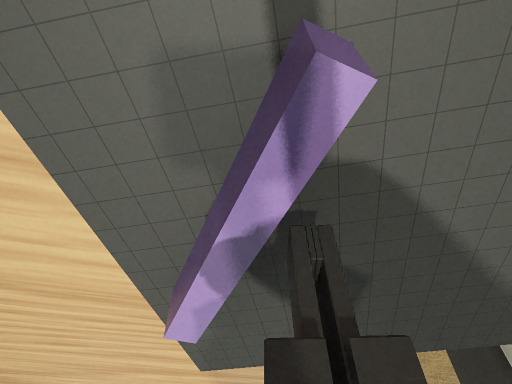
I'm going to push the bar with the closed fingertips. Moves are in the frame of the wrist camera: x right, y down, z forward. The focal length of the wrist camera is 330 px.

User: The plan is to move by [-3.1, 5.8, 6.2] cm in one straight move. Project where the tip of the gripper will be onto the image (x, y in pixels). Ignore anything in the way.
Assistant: [238, 324]

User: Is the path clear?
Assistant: Yes.

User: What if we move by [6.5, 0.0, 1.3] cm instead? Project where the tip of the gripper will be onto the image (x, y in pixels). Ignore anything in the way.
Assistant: [448, 237]

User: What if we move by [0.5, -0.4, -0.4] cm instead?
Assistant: [322, 233]
